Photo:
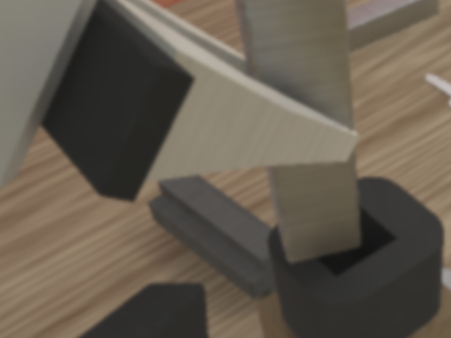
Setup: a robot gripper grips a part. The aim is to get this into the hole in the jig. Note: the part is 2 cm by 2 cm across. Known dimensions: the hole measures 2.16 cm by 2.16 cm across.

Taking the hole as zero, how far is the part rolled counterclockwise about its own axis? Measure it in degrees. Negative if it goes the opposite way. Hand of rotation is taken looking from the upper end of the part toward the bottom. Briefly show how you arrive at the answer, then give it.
Across its bottom, its midline runs from (280, 235) to (352, 218)
Matched to the hole, that would run from (286, 245) to (346, 209)
So it's rolled about 23° clockwise
Answer: -23
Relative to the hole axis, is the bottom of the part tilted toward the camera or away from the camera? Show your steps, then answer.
Bottom at (317, 227)
50 mm back along its center line: (298, 80)
If it were straight, that would be at (297, 74)
The difference has a component of 6.7 px toward the camera
At about 2.64 px/mm, that's 6.7 / 2.64 = 2.5 mm
Its upper end leans asin(2.5 / 50) = 3° that way, so its bottom points away from the camera
Answer: away
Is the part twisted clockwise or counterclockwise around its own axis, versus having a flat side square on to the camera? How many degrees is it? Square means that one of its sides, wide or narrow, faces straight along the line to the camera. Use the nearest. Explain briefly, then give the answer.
Across its bottom, its midline runs from (280, 235) to (352, 218)
Square to the camera, that would run from (280, 231) to (353, 222)
So it's rolled about 8° counterclockwise
Answer: 8° counterclockwise
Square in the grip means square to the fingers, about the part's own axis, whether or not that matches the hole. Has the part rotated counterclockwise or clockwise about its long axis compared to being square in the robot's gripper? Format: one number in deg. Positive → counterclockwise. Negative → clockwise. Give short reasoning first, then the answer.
Across its bottom, its midline runs from (280, 235) to (352, 218)
Square in the fingers, that would run from (286, 245) to (346, 209)
So it's rolled about 22° clockwise
Answer: -22
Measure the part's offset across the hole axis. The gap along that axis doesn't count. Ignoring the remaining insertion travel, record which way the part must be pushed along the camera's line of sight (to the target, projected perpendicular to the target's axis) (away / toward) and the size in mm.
Away, 2.8 mm
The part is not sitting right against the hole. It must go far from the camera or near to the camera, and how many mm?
Far from the camera, by 2.8 mm.
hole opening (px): (343, 235)
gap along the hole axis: 7.5 mm
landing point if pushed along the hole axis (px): (319, 245)
